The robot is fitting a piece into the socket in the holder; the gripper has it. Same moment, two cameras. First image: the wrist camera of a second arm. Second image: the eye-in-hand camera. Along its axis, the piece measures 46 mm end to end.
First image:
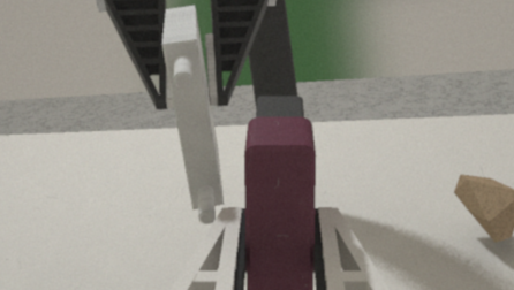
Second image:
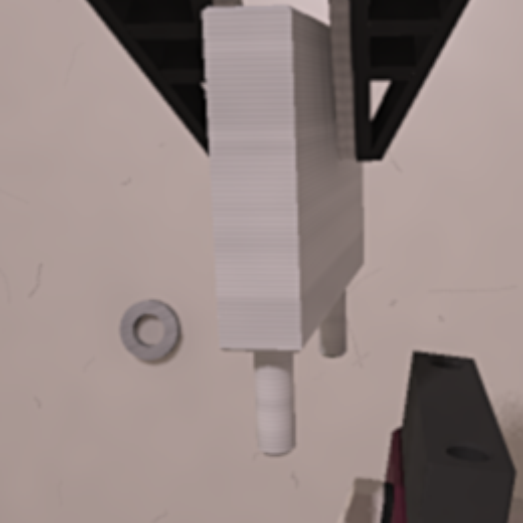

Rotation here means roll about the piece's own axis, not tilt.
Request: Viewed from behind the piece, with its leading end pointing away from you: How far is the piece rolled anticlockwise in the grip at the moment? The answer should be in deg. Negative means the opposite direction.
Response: -6
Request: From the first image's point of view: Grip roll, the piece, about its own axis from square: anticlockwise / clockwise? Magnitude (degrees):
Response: anticlockwise, 6 degrees
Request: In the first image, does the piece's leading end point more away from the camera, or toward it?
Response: toward
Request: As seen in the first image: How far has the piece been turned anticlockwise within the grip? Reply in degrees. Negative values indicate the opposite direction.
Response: 6
